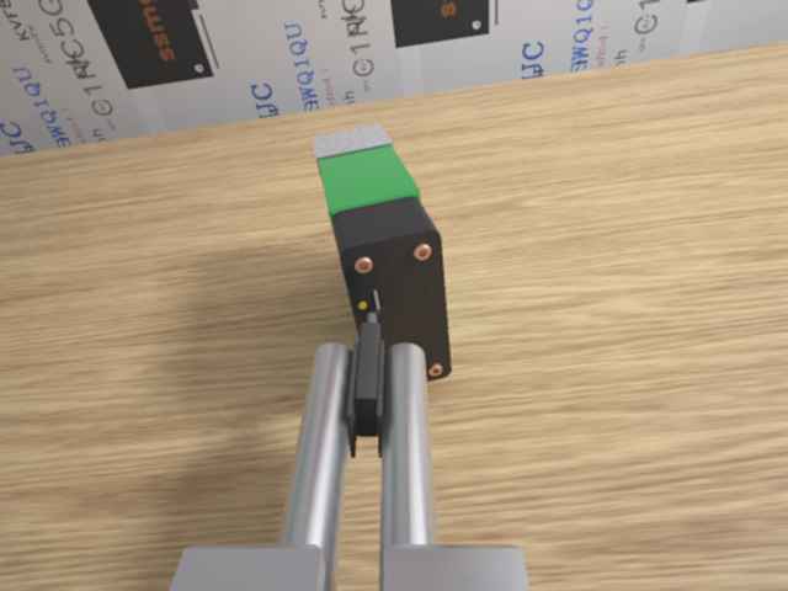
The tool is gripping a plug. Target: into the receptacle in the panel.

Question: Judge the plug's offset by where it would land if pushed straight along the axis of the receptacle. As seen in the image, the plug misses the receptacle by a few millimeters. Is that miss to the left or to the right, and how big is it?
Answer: To the left, 3.0 mm
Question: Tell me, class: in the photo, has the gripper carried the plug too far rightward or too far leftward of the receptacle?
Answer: It has carried it too far leftward.
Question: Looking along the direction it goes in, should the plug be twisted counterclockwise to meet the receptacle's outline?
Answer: Yes.
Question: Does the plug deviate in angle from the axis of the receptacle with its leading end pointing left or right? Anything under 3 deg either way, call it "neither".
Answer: right
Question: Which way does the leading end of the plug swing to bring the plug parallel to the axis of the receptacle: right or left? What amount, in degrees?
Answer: left, 11.6 deg
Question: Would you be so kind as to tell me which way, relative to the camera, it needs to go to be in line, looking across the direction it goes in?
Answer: Toward the camera
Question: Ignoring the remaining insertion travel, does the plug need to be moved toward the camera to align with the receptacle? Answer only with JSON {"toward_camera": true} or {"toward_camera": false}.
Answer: {"toward_camera": true}
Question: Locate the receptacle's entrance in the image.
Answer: (377, 301)
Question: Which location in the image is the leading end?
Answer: (372, 323)
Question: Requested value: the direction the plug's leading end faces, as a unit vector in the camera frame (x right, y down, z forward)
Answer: [0.00, -0.61, 0.79]
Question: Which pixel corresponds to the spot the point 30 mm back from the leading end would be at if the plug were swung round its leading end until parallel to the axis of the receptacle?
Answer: (393, 408)
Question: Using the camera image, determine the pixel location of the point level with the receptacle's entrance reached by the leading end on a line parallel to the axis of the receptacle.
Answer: (371, 319)
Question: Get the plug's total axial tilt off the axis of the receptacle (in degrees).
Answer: 11.6 deg
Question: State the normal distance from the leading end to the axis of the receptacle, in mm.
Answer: 6.1 mm
